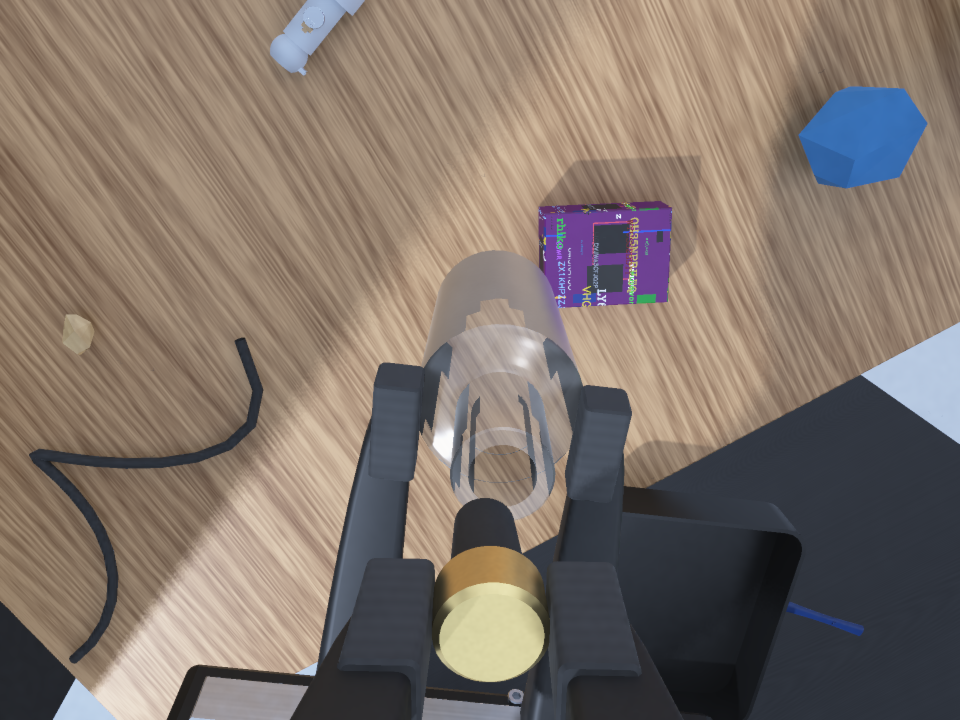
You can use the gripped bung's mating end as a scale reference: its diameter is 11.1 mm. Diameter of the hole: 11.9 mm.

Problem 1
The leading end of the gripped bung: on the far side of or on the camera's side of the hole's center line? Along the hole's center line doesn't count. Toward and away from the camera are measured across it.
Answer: far side

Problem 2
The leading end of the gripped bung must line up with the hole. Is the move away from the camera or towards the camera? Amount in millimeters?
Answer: towards, 3.1 mm

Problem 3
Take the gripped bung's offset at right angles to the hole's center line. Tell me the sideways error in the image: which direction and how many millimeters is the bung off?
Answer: Left, 3.2 mm

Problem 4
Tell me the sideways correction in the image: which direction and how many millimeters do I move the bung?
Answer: Right, 3.2 mm

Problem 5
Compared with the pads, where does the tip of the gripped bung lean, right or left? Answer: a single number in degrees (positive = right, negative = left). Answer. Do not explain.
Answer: -3

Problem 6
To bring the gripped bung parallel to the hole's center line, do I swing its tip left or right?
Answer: right

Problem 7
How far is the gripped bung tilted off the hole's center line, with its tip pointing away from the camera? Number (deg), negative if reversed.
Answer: -1

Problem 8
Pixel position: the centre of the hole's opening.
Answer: (502, 476)

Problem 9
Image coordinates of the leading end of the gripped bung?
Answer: (484, 524)

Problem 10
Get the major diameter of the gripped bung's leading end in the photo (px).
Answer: 60 px

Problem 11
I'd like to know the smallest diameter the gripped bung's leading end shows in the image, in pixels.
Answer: 52 px

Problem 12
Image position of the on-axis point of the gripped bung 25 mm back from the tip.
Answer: (491, 624)

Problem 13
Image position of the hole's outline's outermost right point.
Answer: (537, 475)

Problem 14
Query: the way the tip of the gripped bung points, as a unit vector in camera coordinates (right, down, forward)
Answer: [-0.04, -0.33, 0.94]

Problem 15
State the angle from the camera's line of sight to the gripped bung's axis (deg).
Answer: 31°

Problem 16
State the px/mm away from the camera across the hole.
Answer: 5.2

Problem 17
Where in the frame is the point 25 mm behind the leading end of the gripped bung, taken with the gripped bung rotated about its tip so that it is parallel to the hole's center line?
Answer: (483, 622)

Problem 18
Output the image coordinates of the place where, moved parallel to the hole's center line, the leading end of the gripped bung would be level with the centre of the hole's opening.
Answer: (484, 492)
